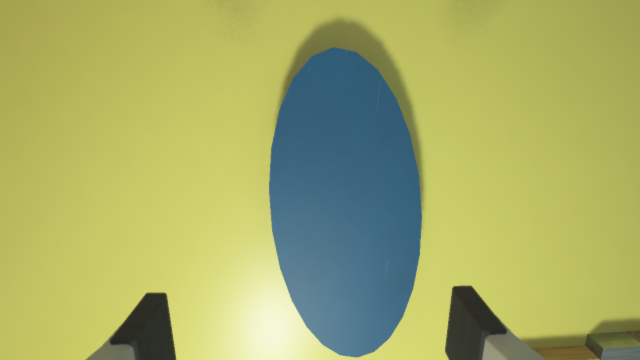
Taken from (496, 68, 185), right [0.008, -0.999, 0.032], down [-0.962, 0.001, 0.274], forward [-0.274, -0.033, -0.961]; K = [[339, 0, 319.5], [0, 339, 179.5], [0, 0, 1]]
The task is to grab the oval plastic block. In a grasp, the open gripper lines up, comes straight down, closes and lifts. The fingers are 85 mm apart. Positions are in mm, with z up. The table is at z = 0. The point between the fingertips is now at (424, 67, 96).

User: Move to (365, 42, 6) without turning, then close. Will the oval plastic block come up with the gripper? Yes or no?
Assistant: Yes
